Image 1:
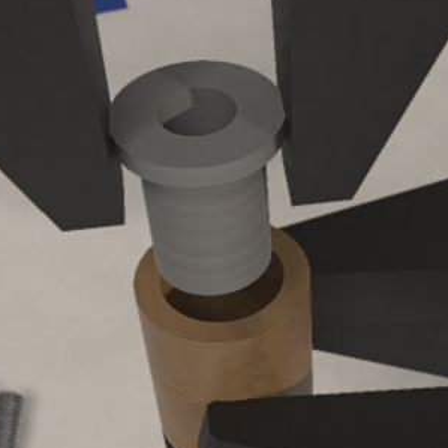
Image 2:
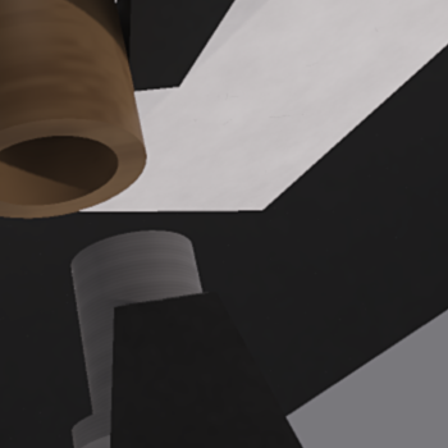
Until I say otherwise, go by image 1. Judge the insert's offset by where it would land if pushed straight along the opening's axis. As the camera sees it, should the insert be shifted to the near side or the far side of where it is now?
the far side

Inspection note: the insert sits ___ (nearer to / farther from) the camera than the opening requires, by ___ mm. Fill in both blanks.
Nearer to, 6.4 mm

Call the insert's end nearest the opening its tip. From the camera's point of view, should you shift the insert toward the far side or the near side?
The far side
